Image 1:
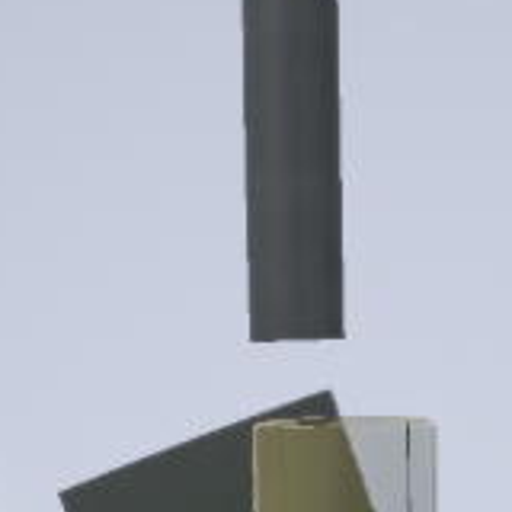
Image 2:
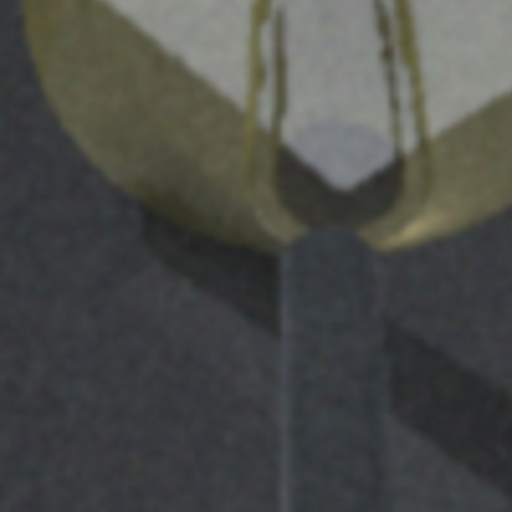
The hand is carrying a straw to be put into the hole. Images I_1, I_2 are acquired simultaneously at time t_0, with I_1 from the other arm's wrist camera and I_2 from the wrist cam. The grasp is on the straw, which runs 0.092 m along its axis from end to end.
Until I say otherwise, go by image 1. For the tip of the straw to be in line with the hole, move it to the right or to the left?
Right

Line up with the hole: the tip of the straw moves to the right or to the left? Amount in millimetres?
Right, 4 mm

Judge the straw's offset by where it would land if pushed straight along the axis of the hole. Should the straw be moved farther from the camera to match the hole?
Yes

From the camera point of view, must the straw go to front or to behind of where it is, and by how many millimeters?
To behind, 2 mm
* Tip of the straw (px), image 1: (297,340)
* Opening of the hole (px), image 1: (344,420)
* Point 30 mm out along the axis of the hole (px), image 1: (338,74)
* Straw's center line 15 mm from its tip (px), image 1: (292,161)
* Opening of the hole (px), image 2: (338,178)
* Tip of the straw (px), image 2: (330,265)
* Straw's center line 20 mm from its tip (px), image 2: (335,413)
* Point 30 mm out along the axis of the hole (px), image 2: (347,389)
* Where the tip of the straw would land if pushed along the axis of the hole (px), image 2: (328,222)
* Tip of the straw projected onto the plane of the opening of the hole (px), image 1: (299,423)
